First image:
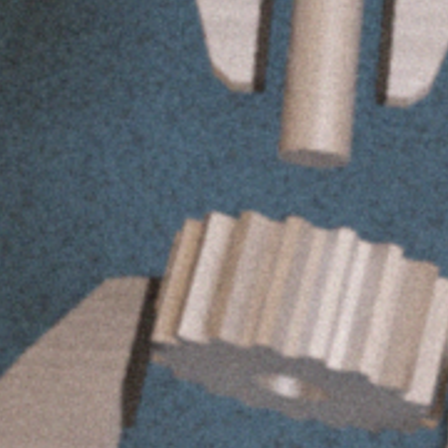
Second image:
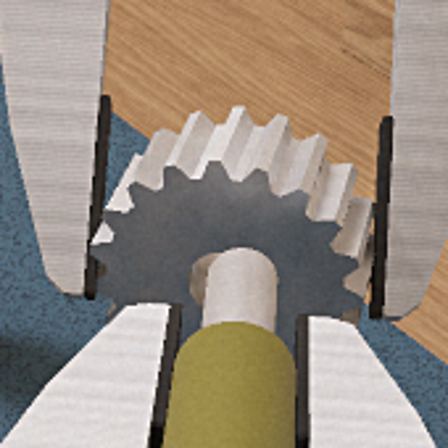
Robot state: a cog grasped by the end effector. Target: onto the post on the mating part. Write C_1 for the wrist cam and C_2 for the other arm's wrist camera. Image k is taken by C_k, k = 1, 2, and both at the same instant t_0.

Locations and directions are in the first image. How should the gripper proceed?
Tilt the cog's tail end 9 deg right and 6 deg away from the camera, pivoting on its leading end. Shift the cog 2 mm left and 6 mm towards the camera. Then push it straight on.
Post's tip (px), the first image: [313, 158]
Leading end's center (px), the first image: [322, 270]
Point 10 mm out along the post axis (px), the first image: [304, 254]
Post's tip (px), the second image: [242, 279]
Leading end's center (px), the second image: [224, 285]
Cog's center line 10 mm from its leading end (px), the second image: [242, 239]
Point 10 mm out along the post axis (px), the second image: [245, 238]
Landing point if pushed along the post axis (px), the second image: [220, 329]
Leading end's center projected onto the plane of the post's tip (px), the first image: [331, 174]

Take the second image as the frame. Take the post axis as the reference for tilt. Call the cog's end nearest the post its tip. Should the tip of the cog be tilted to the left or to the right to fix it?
The tip should be tilted to the right.

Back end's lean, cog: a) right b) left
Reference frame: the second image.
a
